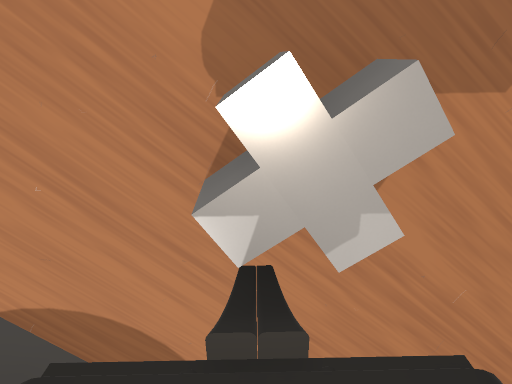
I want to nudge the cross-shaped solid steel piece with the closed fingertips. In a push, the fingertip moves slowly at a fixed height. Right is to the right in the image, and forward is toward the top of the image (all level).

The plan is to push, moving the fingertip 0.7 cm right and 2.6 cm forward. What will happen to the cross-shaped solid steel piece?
It slides, and turns clockwise by about 15° (seen from above).
